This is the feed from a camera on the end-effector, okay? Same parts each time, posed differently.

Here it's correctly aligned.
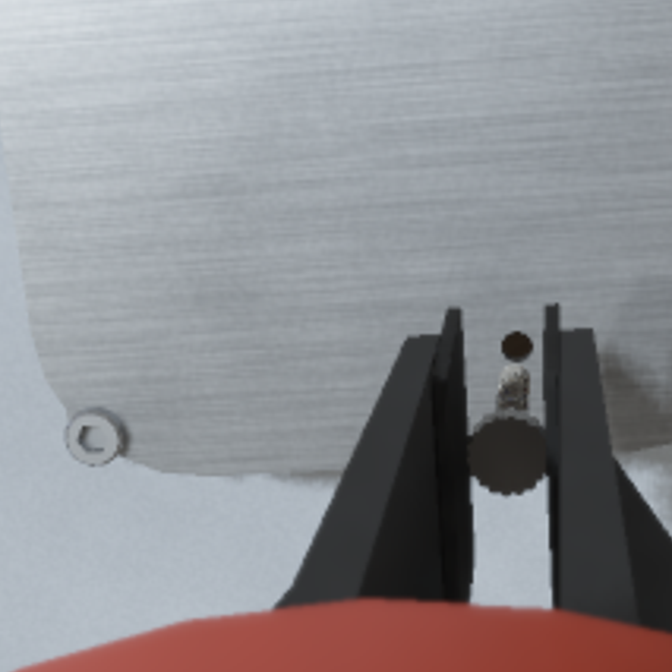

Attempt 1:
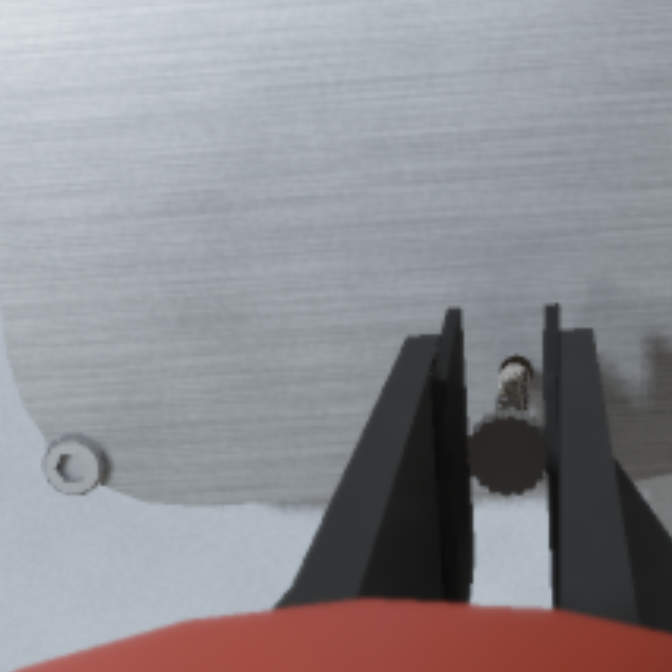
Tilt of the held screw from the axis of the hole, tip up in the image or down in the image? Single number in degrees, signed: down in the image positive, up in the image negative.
0
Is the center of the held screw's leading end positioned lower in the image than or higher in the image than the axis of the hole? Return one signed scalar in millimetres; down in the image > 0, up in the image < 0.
-0.1
